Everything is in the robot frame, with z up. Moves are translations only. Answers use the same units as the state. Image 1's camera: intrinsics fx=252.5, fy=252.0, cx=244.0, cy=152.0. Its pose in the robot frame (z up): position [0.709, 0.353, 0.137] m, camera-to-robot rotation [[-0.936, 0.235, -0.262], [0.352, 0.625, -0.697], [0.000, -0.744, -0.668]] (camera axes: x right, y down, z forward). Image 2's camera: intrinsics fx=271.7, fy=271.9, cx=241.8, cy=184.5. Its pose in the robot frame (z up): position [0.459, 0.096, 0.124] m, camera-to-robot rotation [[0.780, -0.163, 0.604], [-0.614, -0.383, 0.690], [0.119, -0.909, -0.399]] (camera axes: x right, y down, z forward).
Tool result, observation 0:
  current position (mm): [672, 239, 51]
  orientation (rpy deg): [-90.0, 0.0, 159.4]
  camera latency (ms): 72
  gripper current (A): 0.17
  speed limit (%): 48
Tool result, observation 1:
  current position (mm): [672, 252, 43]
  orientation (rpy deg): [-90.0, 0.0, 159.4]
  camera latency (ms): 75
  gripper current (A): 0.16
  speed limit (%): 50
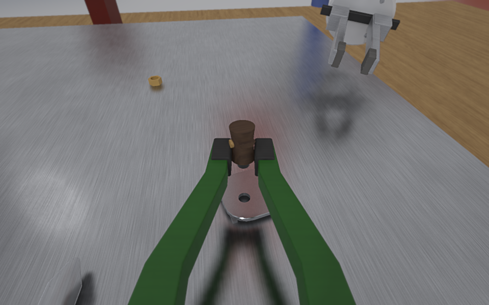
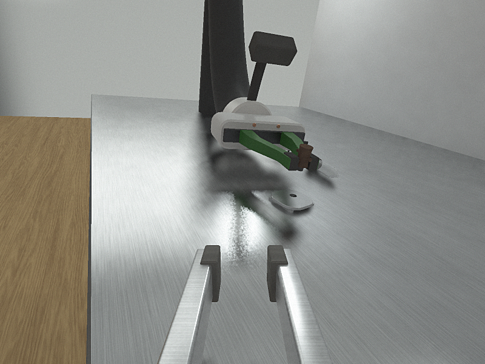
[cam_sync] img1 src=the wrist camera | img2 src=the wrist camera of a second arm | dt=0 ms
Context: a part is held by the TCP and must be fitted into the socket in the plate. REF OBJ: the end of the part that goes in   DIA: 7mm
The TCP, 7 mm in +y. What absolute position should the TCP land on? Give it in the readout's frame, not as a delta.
[672, 259, 43]
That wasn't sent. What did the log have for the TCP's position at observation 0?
[672, 239, 51]
